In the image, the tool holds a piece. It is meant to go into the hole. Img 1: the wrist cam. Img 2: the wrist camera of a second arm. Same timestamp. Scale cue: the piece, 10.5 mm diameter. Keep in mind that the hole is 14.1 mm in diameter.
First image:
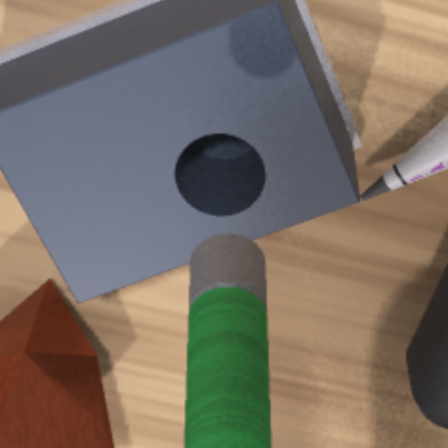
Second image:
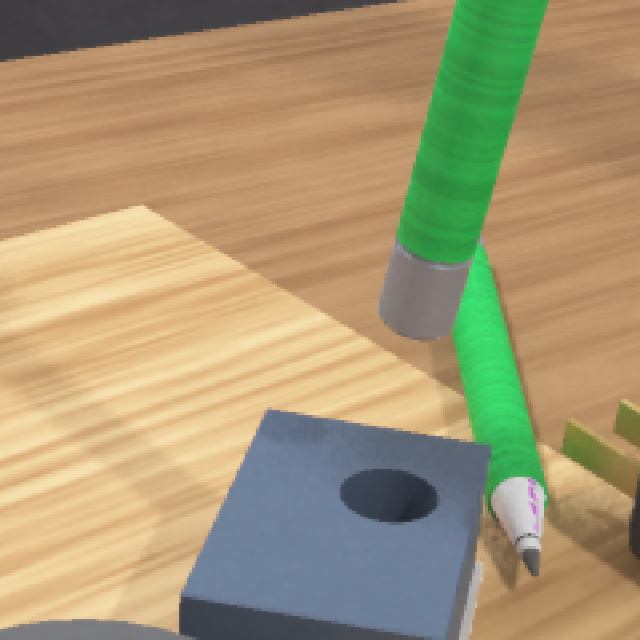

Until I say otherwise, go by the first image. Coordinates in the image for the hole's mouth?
(220, 175)
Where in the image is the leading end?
(227, 259)
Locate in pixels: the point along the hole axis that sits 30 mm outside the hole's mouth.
(215, 271)
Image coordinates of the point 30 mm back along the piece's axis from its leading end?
(227, 409)
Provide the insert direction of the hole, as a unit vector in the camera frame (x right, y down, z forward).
[-0.05, -0.57, 0.82]
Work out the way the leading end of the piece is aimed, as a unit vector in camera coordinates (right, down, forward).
[-0.06, -0.69, 0.72]
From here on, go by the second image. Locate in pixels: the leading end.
(413, 323)
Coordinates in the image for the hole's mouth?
(389, 495)
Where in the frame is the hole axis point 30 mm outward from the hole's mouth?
(409, 303)
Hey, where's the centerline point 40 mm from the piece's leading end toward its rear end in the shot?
(491, 39)
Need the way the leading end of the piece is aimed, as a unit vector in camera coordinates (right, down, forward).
[-0.24, 0.76, 0.61]
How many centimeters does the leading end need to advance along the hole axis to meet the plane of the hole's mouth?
2.65 cm
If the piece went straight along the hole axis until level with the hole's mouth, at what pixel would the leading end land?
(395, 490)
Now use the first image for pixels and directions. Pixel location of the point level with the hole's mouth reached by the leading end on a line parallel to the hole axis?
(231, 175)
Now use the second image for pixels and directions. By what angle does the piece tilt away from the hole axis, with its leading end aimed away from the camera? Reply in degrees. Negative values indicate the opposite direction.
3
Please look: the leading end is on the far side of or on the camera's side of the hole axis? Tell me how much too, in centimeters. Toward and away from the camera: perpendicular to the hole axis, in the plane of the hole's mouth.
Far side, 0.15 cm
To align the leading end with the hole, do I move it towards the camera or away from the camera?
Towards
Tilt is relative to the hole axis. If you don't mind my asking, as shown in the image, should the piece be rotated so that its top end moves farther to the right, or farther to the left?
Its top end should move 8° farther to the left.
